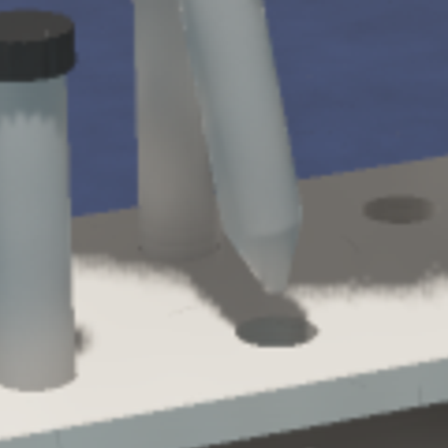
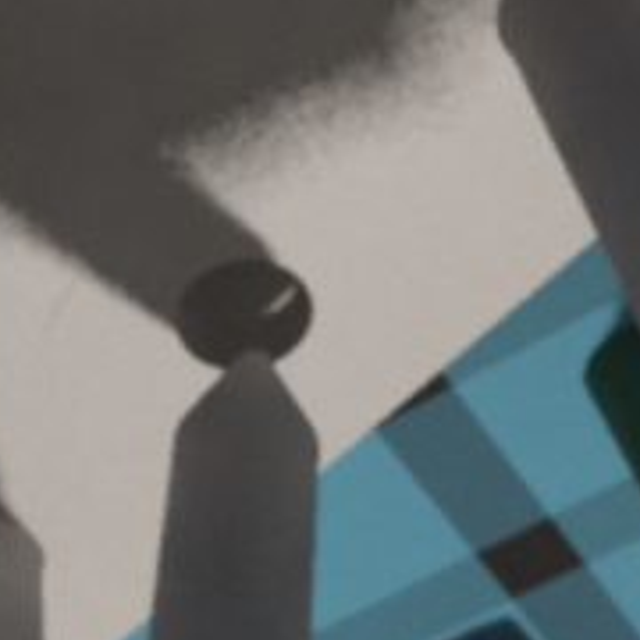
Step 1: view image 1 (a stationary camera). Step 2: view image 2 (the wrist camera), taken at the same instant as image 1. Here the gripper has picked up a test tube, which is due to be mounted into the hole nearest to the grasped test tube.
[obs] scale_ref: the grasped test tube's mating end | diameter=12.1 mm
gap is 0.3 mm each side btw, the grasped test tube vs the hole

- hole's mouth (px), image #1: [276, 331]
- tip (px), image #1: [276, 289]
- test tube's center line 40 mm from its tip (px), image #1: [227, 36]
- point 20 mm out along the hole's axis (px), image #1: [274, 207]
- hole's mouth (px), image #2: [244, 316]
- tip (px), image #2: [253, 363]
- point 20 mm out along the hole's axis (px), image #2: [272, 462]
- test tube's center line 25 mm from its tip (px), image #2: [235, 569]
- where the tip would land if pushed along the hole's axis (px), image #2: [244, 316]
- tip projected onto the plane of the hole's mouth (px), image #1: [276, 331]

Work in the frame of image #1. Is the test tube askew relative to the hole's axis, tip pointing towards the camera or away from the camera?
towards

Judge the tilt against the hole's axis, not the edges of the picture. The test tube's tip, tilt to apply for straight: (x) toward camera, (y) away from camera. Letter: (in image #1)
y

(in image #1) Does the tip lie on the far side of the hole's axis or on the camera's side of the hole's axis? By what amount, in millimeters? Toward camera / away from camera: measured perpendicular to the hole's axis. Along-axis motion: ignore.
0.0 mm

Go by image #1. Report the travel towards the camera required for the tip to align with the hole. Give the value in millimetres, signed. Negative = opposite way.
0.0

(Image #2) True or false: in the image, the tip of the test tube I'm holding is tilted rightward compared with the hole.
True
